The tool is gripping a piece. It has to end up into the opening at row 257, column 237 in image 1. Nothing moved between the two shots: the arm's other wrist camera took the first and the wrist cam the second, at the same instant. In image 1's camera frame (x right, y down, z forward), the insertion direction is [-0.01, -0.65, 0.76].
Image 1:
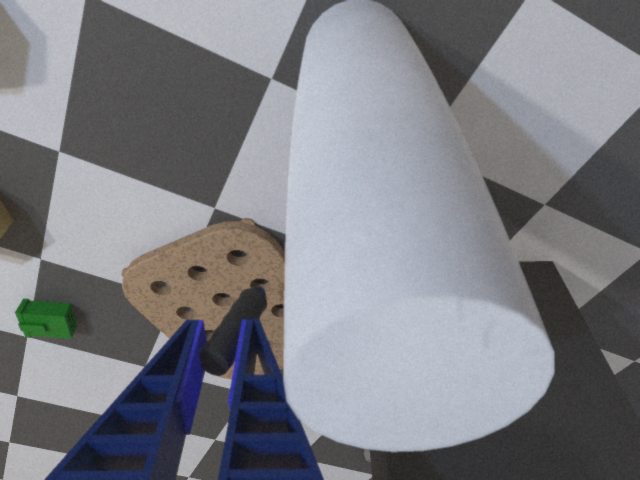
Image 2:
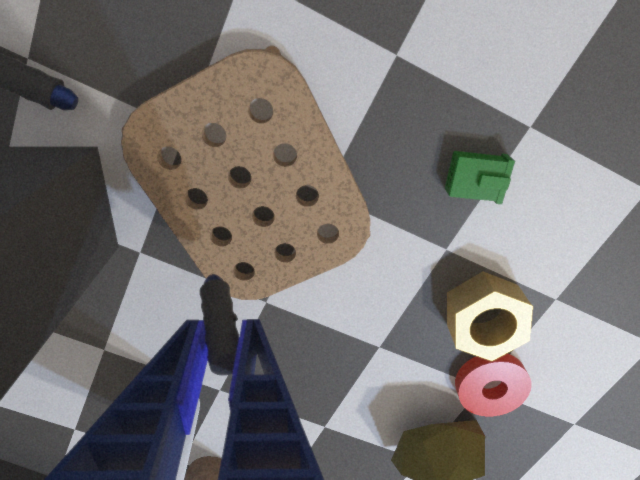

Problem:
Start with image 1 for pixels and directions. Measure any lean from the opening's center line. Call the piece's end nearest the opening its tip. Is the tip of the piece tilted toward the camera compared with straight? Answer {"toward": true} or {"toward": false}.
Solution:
{"toward": false}
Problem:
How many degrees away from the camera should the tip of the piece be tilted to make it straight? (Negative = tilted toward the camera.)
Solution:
-8°
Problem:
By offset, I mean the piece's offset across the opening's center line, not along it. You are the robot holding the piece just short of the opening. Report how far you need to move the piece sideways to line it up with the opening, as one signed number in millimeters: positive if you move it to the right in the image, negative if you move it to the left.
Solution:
-8.7 mm
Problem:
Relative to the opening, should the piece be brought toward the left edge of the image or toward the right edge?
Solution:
It should be brought toward the left edge.
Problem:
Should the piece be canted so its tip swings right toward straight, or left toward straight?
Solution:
Left
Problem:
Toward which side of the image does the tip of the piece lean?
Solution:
Right
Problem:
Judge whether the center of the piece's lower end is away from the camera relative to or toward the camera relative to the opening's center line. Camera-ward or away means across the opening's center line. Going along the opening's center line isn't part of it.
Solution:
Away
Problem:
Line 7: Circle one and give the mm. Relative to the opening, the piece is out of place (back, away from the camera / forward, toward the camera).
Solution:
Back, away from the camera, 2.5 mm
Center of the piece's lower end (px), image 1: (259, 291)
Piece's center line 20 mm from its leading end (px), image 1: (234, 329)
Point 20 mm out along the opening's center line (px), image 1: (229, 302)
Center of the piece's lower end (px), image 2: (213, 278)
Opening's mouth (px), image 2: (243, 271)
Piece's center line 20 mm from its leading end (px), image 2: (220, 325)
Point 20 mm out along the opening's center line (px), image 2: (235, 304)
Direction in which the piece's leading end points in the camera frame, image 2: [-0.27, -0.60, 0.75]
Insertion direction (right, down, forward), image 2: [-0.01, -0.45, 0.89]
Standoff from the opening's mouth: 11.5 mm
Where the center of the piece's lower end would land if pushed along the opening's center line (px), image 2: (219, 261)
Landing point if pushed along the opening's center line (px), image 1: (262, 266)
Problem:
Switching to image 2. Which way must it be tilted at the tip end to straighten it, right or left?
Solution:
right
